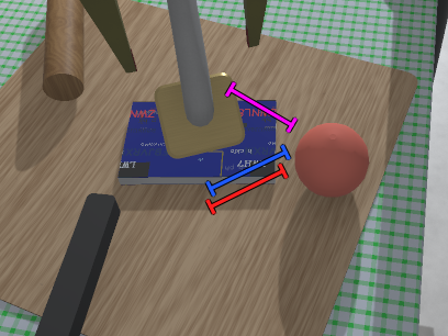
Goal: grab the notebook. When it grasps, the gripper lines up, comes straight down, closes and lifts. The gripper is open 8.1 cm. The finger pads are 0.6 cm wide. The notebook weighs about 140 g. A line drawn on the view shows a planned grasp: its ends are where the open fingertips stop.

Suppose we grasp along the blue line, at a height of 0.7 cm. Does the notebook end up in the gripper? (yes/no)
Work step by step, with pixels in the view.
Open fingertips: [210, 188] and [285, 152]
Way in: clear.
The fingers overlap it by 0.6 cm from their tips.
They meet a corner or a slope.
That's too steep for friction to hold.
Answer: no
